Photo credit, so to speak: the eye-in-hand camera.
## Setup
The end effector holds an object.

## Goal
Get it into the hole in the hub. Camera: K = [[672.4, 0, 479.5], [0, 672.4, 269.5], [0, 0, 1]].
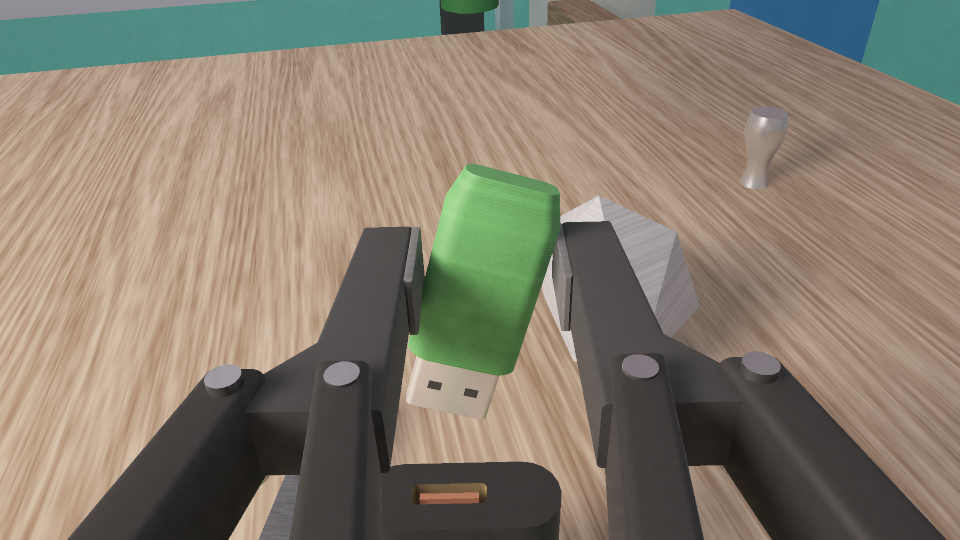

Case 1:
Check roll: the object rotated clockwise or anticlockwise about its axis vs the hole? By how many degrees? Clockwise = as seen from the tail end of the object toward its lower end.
0.0°
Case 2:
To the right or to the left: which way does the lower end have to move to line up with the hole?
left
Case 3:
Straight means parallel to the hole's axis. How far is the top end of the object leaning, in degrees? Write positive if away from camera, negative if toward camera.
+9.9°
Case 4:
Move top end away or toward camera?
toward
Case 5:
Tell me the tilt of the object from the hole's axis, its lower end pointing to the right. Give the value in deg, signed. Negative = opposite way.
-17.7
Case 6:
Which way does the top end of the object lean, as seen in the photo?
Right
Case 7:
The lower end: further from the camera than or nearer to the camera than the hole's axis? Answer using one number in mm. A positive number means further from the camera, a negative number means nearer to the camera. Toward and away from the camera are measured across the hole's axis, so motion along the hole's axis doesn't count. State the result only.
0.6
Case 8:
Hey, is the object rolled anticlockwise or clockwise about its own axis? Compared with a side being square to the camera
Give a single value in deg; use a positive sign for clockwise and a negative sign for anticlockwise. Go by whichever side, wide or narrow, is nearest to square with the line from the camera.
-8.3
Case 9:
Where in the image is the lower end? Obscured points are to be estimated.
(446, 405)
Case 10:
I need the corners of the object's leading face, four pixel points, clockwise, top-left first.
(406, 389), (485, 406), (486, 421), (405, 404)
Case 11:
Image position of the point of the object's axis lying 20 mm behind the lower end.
(471, 318)
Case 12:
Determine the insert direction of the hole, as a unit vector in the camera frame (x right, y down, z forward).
[0.03, 0.83, 0.56]
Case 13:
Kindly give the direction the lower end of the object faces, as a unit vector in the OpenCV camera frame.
[-0.26, 0.89, 0.37]
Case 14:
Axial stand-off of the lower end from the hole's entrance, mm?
26.6 mm
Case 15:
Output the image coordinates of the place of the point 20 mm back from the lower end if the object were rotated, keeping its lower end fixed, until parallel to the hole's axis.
(439, 327)
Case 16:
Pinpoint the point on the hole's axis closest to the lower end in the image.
(441, 408)
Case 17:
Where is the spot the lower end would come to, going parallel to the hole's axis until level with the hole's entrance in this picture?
(452, 490)
